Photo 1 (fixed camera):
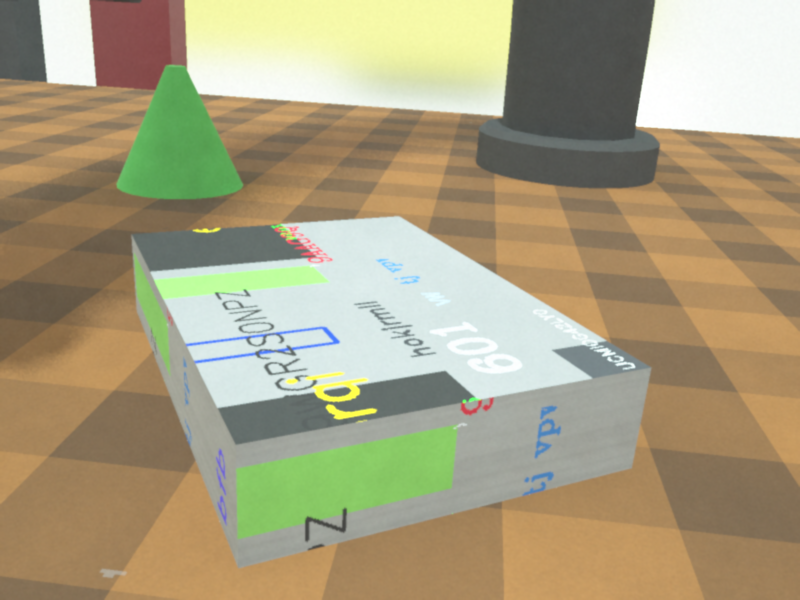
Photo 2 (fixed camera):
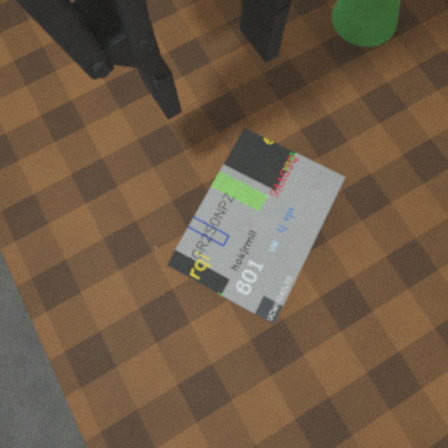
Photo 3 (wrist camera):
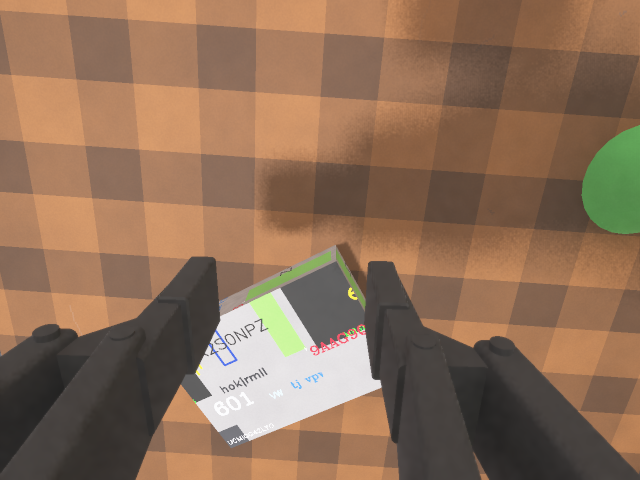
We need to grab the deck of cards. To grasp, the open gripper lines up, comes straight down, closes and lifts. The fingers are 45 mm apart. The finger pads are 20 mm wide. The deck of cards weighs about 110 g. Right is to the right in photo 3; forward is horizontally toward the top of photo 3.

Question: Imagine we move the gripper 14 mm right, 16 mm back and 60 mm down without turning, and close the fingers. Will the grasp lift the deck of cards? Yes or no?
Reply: No

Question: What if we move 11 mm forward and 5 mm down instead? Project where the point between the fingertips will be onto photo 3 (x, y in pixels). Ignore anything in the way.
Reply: [292, 252]

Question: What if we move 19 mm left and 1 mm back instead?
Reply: [230, 293]

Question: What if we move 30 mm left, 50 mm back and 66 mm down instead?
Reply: [245, 318]

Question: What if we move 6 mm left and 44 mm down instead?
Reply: [286, 241]

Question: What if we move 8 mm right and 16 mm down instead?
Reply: [319, 270]

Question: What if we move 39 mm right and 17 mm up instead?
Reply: [431, 323]

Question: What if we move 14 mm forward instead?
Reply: [290, 250]
